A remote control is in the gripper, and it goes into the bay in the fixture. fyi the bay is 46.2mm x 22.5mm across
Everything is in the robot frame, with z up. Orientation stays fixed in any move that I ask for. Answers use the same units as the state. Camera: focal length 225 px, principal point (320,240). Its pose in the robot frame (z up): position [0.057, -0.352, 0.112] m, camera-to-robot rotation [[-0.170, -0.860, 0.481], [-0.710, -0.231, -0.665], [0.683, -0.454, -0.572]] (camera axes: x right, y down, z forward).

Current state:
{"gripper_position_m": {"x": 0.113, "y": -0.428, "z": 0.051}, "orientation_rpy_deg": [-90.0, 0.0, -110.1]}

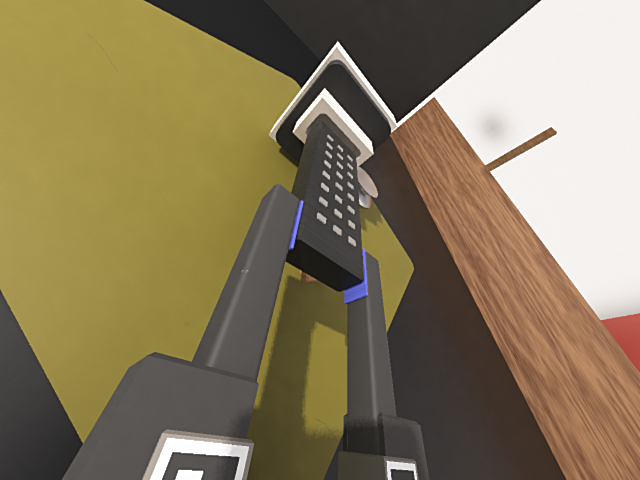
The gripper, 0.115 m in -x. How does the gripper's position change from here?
{"x": -0.115, "y": 0.000, "z": 0.000}
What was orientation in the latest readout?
[-90.0, 0.0, -110.1]
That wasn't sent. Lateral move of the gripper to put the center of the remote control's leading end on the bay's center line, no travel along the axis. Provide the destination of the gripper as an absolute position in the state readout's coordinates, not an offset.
{"x": 0.113, "y": -0.428, "z": 0.053}
